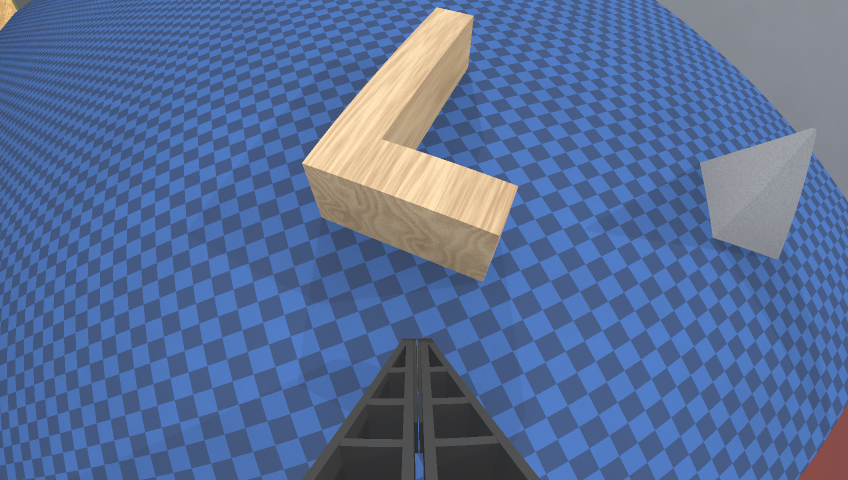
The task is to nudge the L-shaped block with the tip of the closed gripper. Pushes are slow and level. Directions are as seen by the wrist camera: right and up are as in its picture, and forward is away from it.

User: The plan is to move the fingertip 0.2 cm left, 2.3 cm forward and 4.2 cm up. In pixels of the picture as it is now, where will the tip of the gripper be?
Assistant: (413, 216)

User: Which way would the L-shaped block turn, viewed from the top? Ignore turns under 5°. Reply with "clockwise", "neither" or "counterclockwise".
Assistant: neither

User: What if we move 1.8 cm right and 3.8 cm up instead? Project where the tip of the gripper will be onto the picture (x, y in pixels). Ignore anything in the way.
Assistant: (478, 224)

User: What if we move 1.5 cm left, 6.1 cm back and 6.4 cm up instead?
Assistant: (309, 40)
